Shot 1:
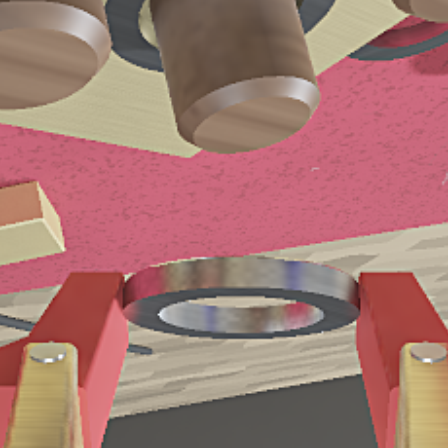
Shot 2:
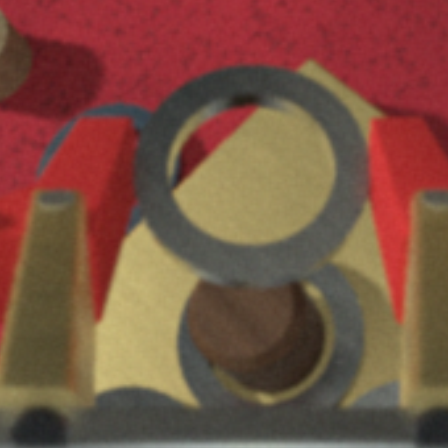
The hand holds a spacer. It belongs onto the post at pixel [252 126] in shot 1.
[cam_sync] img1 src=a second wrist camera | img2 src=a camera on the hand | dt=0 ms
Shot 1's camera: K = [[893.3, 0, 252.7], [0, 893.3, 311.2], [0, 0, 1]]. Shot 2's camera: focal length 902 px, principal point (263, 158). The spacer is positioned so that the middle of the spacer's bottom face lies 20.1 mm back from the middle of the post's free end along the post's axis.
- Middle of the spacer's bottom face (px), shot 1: (241, 288)
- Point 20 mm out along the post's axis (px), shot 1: (283, 251)
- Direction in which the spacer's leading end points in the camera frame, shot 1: [0.00, -0.97, 0.22]
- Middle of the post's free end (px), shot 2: (243, 306)
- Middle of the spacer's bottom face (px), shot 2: (252, 177)
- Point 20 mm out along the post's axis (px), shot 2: (212, 272)
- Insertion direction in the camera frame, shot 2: [0.23, 0.42, 0.88]
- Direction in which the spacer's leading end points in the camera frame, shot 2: [0.00, 0.43, 0.90]
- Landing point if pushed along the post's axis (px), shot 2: (278, 221)
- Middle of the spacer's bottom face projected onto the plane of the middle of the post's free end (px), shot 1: (214, 175)
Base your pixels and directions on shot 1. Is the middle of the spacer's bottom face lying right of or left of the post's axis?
Left
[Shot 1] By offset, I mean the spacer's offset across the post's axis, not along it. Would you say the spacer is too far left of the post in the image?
Yes
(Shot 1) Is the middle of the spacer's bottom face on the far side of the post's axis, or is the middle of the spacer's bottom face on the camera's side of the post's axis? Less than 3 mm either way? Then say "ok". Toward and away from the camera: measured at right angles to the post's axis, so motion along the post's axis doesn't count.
Far side
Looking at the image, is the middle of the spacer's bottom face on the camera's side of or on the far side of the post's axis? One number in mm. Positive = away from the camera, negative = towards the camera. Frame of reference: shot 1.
15.3
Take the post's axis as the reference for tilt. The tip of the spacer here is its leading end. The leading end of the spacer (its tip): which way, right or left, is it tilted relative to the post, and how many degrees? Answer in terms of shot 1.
Right, 13.1°
